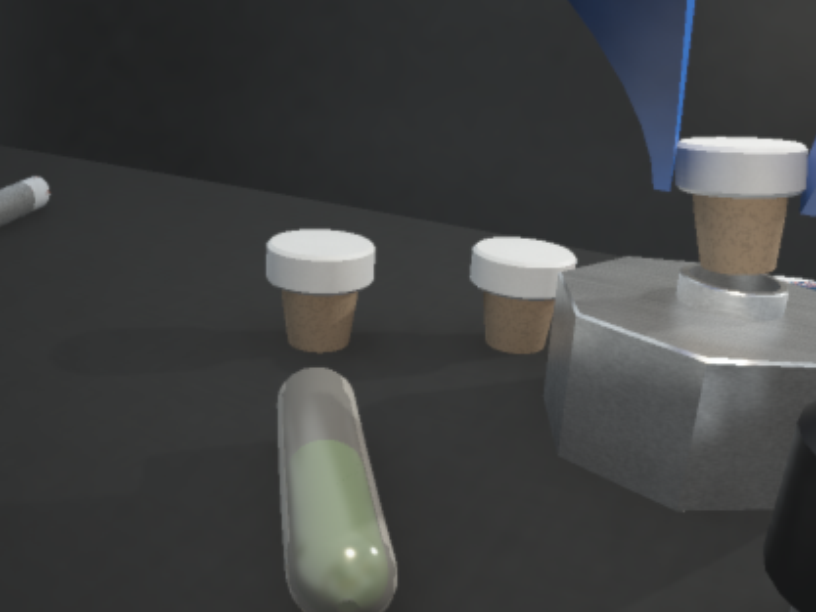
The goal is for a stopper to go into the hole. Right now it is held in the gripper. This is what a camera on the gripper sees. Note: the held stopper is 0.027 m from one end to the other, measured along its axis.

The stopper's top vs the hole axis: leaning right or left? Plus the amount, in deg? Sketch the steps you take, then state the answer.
Lower end at (737, 265)
20 mm back along its center line: (740, 174)
If it were straight, that would be at (754, 175)
The difference has a component of 13.2 px left
At about 4.69 px/mm, that's 13.2 / 4.69 = 2.8 mm
Its top leans asin(2.8 / 20) = 8° that way, so its lower end points right
Answer: 8° left
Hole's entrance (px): (734, 278)
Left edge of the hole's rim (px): (689, 269)
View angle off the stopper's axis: 76°
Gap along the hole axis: 2.9 mm
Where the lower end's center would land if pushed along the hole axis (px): (735, 278)
